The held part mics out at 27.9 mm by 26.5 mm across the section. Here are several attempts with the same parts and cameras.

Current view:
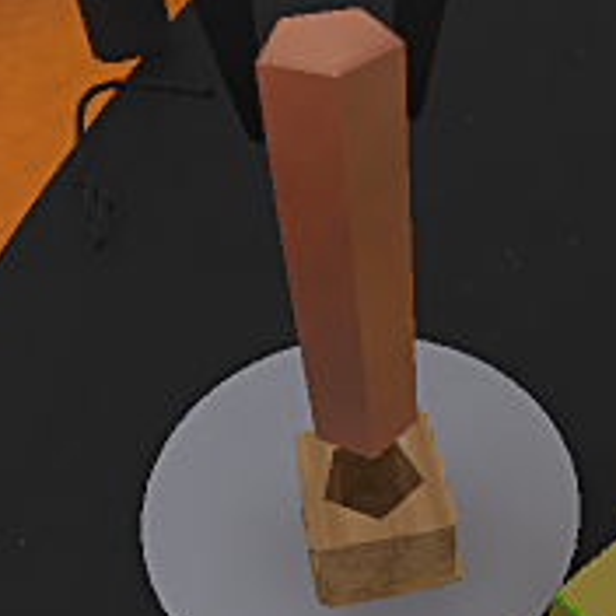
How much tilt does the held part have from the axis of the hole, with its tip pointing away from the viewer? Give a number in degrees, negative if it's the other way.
0.0

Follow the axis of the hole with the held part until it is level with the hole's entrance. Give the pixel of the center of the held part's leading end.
(371, 476)

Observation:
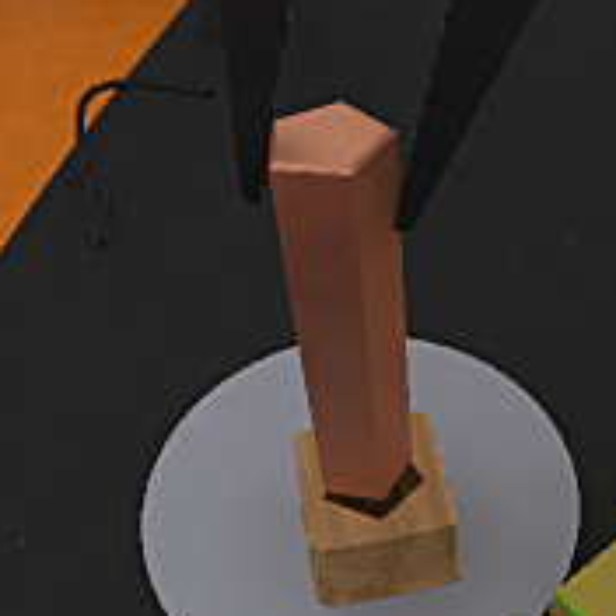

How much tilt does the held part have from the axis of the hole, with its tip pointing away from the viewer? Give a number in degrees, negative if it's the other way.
0.0

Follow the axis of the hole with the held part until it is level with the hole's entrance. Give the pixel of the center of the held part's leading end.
(363, 470)

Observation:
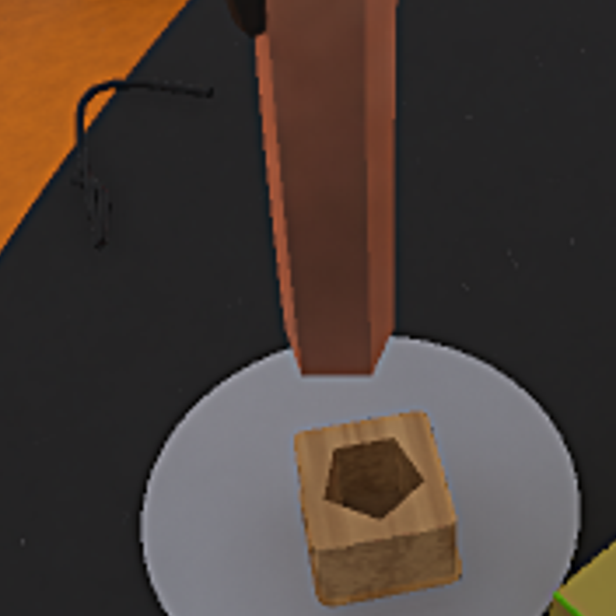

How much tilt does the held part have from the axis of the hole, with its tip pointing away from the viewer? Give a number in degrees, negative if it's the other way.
+0.7

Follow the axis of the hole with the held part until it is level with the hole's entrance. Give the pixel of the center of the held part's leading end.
(355, 467)

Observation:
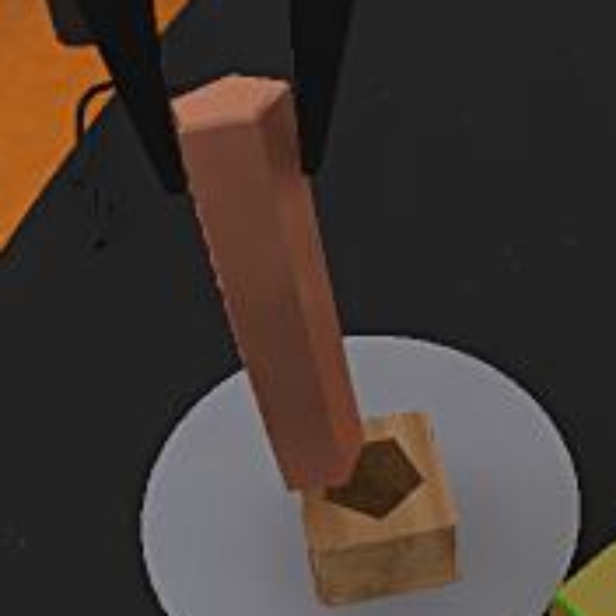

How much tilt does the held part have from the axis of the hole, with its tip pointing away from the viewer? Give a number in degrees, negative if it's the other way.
-7.3

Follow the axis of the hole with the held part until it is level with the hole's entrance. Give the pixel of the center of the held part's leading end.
(321, 474)

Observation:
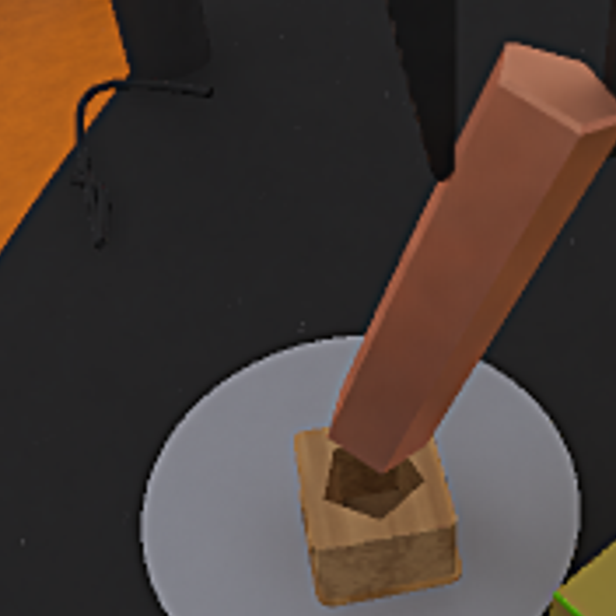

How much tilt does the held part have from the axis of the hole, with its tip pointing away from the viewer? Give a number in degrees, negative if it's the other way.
+4.2

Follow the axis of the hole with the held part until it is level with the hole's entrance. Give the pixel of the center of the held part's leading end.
(380, 489)

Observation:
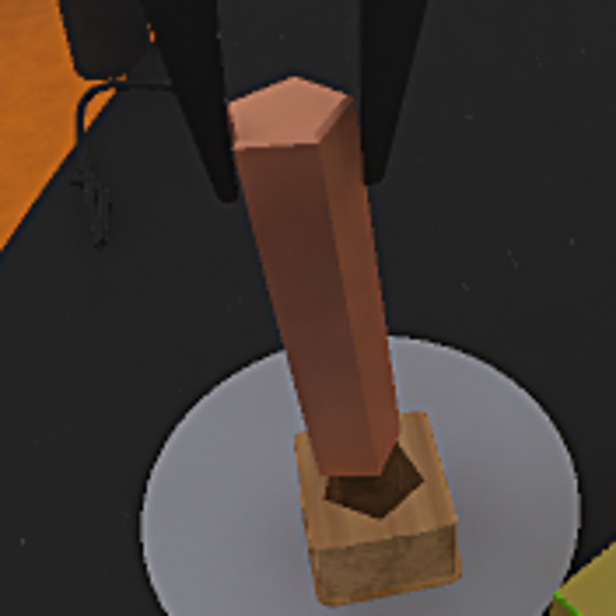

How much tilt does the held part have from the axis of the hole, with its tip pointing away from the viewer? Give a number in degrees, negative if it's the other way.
0.0

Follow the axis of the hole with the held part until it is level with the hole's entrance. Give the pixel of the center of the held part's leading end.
(355, 461)
